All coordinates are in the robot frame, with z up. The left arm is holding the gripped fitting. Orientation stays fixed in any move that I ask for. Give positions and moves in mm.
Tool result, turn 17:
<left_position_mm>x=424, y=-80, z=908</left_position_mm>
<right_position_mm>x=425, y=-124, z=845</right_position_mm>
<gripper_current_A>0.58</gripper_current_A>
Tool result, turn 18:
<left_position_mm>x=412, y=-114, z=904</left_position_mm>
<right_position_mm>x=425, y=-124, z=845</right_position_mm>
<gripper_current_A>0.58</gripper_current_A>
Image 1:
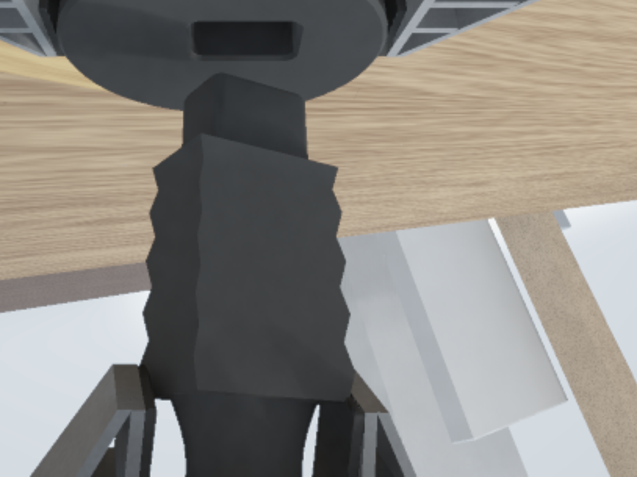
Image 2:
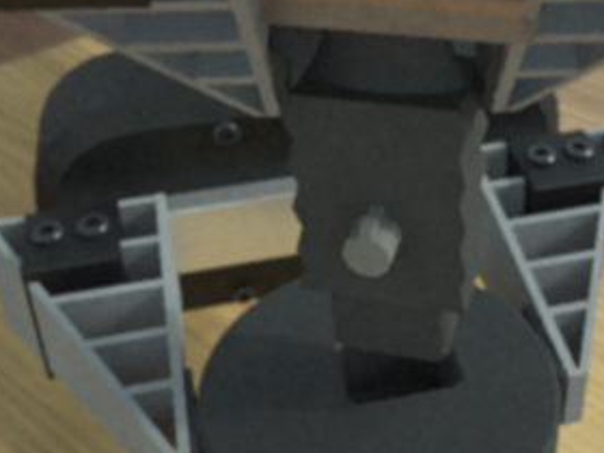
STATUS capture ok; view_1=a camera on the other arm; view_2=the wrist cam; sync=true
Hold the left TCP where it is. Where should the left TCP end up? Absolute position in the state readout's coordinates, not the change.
x=412, y=-114, z=904
